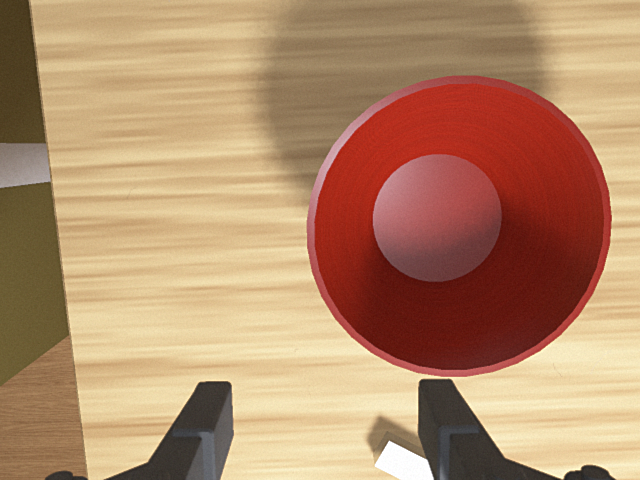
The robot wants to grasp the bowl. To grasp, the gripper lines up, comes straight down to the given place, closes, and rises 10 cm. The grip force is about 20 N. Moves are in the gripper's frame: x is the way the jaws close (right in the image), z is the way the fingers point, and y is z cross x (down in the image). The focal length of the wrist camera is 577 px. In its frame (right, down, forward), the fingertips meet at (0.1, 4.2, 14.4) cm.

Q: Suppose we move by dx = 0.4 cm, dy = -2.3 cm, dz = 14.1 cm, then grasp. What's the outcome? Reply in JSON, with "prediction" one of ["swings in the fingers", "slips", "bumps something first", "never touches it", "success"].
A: {"prediction": "swings in the fingers"}

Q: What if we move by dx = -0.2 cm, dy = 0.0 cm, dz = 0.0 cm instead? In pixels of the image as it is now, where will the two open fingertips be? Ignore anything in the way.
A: (226, 409) and (410, 407)

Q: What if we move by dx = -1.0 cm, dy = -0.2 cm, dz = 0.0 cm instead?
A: (192, 404) and (377, 401)
